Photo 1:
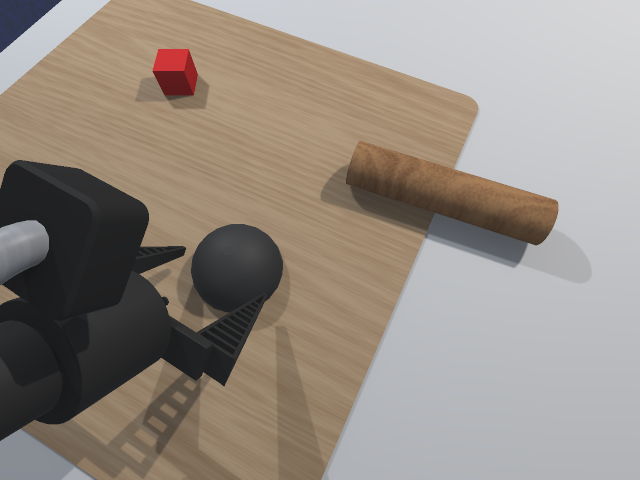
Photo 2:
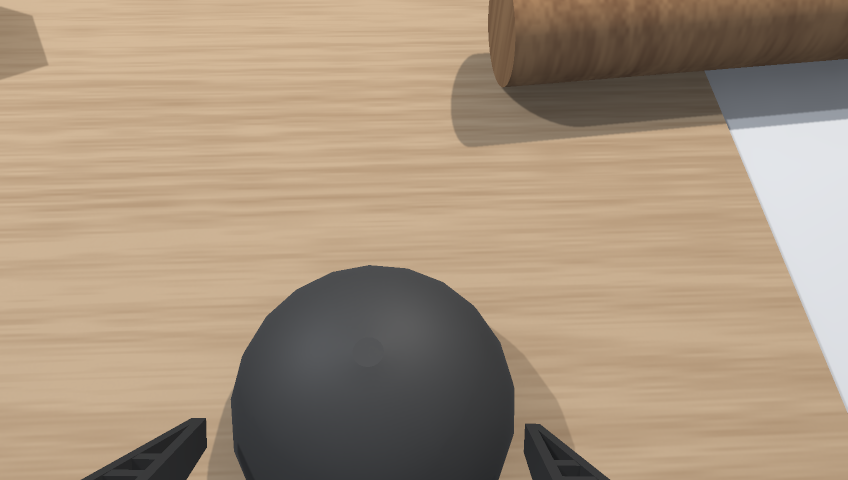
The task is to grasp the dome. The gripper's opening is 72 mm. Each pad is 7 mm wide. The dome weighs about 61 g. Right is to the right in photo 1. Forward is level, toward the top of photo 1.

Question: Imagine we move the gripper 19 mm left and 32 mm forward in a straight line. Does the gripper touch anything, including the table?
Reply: Yes.
